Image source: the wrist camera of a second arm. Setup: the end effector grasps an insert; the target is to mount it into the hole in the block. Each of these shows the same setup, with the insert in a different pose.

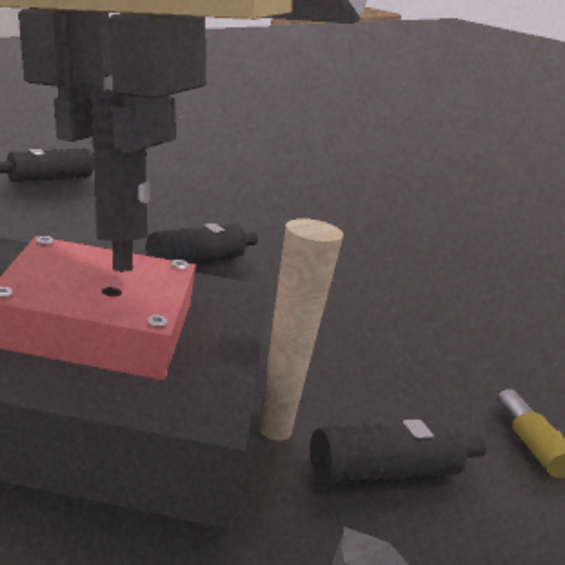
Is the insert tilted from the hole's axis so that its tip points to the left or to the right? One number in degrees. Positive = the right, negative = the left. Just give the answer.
7.7

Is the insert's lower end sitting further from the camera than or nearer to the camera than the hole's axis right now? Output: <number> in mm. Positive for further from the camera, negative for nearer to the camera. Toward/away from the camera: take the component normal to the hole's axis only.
3.3

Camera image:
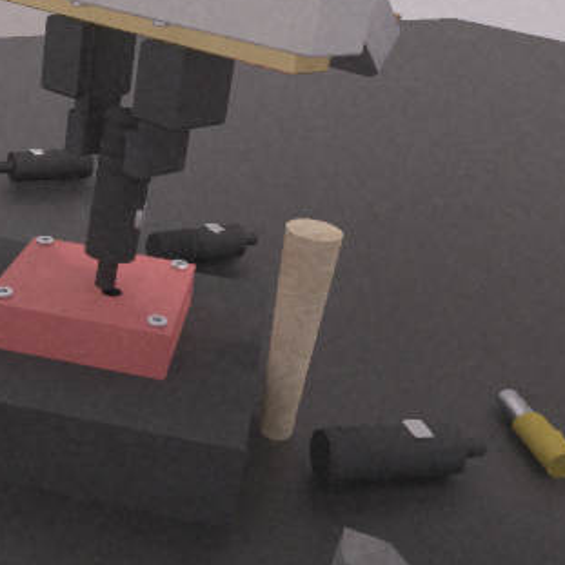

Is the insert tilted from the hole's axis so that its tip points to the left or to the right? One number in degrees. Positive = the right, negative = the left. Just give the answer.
-3.6

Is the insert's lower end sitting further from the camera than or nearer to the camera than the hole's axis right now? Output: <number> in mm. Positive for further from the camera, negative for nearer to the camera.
2.2

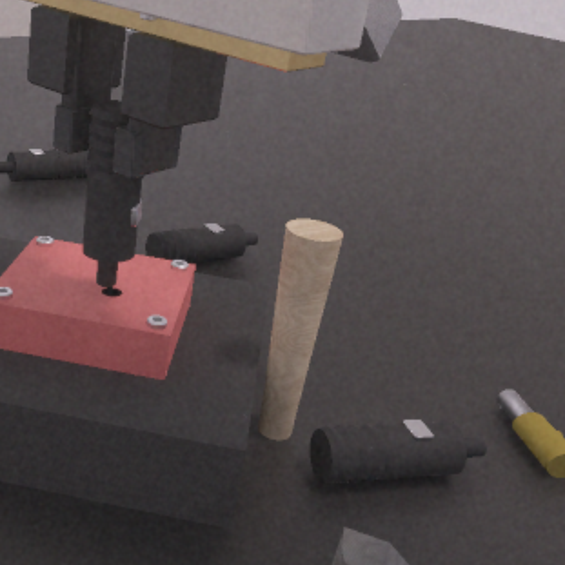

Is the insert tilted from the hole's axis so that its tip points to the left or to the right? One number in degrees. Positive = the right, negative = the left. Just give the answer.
1.1

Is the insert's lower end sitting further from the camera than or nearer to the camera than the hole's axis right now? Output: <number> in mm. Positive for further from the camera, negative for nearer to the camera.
-2.4

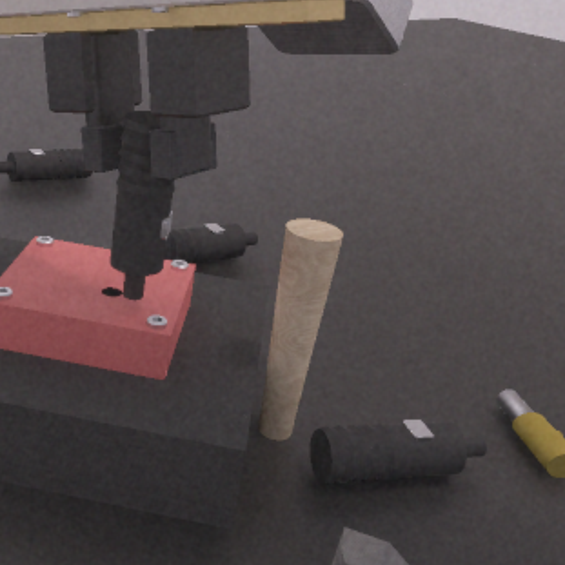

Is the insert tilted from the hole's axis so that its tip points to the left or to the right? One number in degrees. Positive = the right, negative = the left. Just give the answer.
0.0

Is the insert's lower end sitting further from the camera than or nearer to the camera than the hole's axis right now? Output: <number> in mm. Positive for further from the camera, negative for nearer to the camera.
-8.5

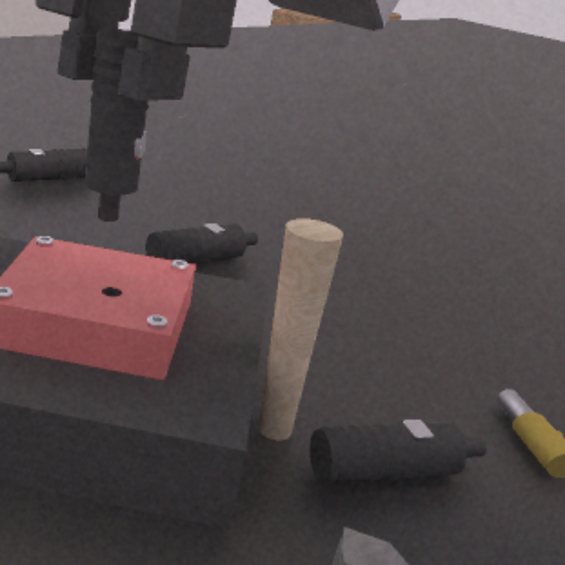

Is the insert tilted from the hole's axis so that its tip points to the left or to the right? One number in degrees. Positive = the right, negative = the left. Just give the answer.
0.0

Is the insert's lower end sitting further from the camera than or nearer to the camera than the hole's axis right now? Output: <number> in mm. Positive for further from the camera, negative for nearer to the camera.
2.2

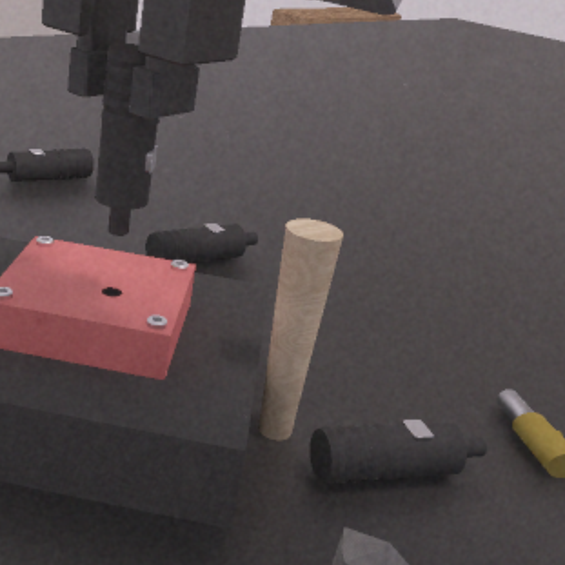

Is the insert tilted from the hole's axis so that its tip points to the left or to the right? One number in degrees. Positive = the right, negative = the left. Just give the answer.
0.0

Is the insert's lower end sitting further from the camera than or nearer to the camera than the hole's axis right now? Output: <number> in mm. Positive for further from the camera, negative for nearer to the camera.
0.0

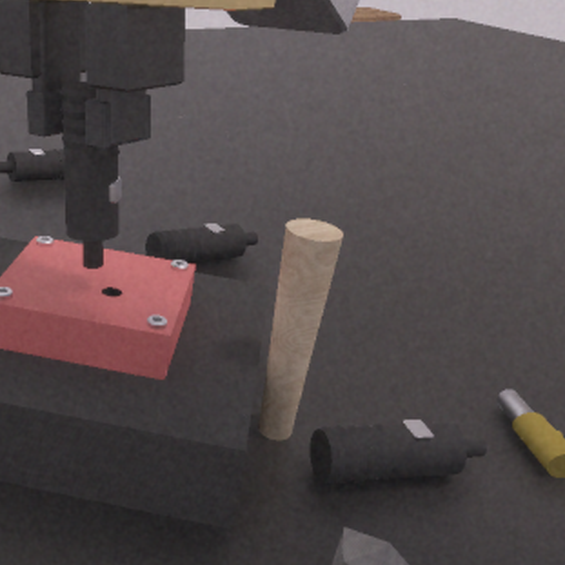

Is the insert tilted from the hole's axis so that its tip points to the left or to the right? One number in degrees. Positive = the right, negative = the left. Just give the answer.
6.1

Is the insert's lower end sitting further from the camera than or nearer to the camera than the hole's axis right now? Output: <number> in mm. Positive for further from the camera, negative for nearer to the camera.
1.1

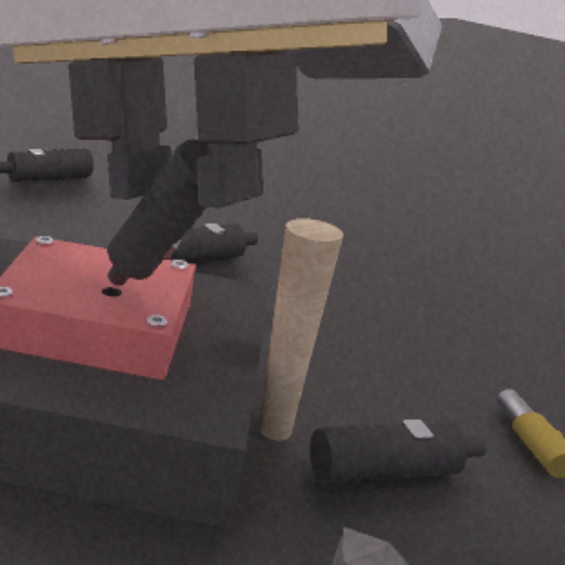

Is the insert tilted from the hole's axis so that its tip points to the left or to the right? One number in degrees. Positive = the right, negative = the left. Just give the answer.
-21.8

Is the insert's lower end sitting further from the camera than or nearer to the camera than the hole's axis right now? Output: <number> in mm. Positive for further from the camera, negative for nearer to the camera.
1.4
